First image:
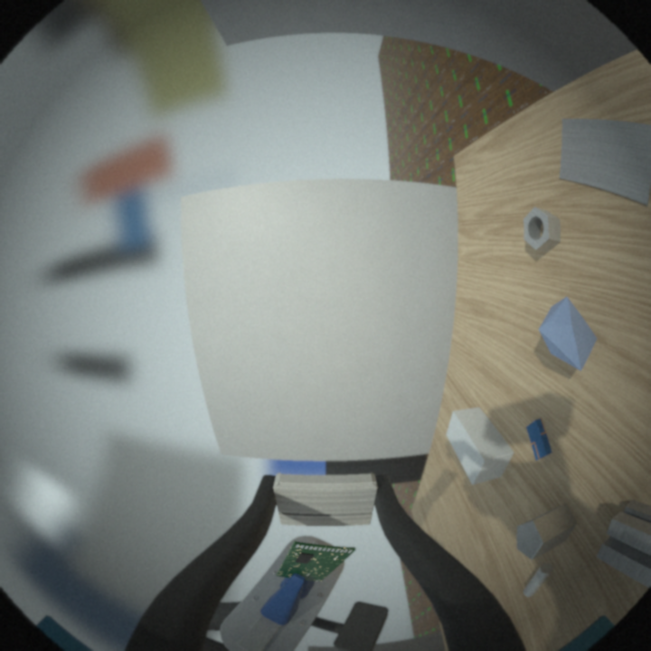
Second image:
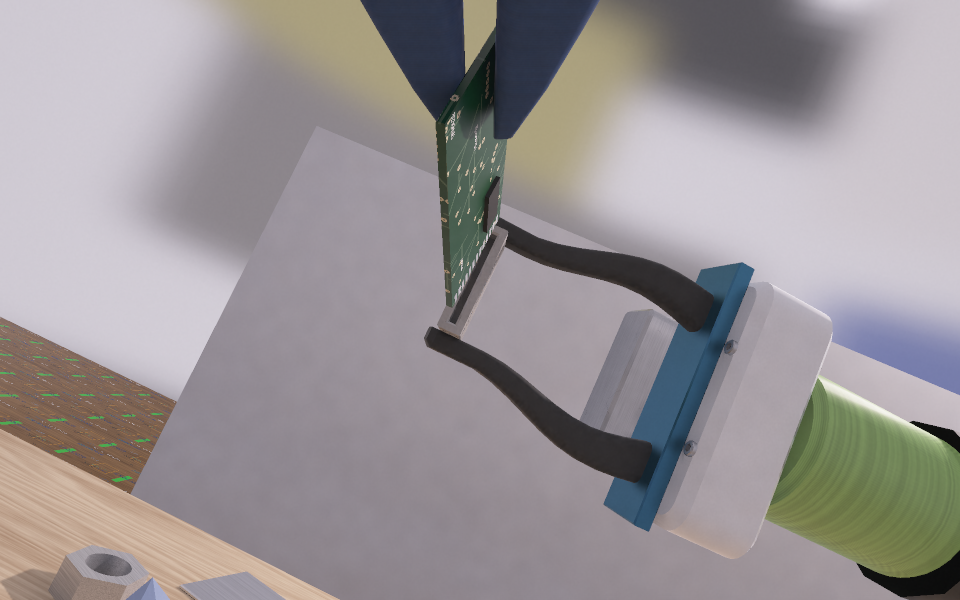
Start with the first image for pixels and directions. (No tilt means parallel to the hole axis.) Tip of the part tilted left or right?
Right
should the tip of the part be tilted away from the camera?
yes
